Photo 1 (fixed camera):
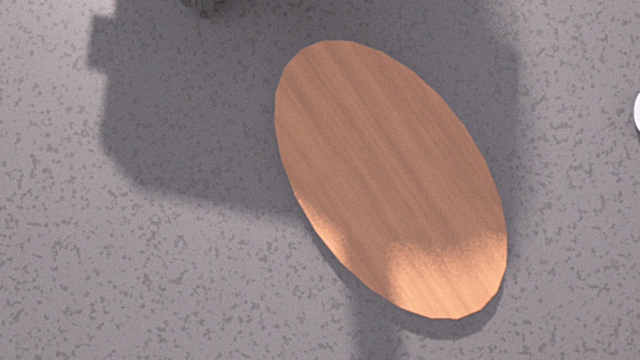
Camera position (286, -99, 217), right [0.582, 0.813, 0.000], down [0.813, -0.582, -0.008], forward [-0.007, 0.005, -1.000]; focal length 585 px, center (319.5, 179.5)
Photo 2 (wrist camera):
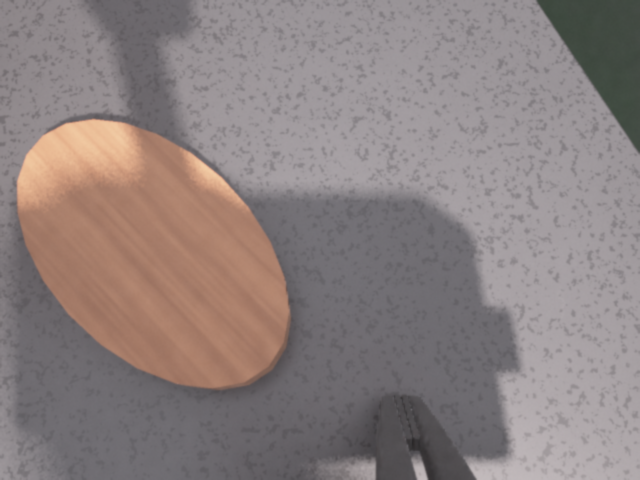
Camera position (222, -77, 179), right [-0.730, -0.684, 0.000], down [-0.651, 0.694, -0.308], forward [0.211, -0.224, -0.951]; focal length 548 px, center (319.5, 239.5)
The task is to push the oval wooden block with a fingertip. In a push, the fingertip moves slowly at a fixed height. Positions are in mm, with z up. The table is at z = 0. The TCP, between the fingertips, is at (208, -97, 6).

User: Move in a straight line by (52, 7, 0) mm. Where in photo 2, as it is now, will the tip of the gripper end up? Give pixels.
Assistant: (261, 302)

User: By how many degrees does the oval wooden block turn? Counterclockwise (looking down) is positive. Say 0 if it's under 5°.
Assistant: 0

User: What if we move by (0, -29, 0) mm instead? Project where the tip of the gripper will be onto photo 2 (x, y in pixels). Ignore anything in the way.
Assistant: (459, 331)

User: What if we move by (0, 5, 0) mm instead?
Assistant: (388, 413)

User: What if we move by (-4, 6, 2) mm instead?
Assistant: (398, 425)
